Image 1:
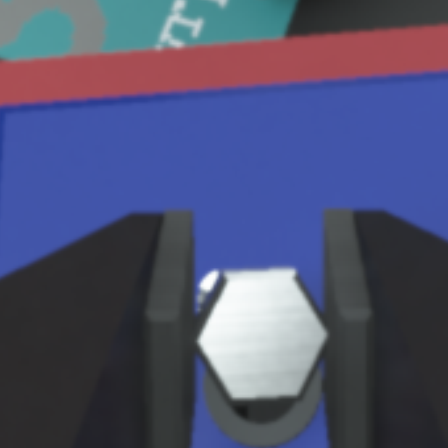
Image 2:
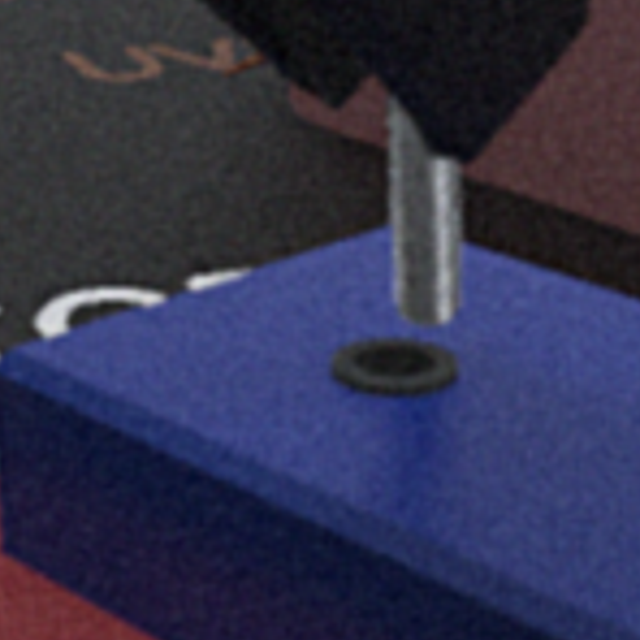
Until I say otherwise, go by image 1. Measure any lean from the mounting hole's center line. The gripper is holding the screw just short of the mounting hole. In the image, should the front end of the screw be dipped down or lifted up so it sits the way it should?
down
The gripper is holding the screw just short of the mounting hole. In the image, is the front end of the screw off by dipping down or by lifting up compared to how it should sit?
up
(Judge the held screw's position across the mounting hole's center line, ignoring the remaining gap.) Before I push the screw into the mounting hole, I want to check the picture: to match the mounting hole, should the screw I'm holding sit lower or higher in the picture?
lower
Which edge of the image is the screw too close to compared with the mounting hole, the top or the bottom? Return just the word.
top
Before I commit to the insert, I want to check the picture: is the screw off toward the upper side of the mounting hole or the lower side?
It's off toward the upper side in the picture.
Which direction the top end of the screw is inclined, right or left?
It is inclined to the right.
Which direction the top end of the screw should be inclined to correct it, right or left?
It should be inclined to the left.
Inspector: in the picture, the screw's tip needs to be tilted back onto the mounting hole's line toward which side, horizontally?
Right
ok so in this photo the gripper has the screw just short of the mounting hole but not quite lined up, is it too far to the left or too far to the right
too far to the left
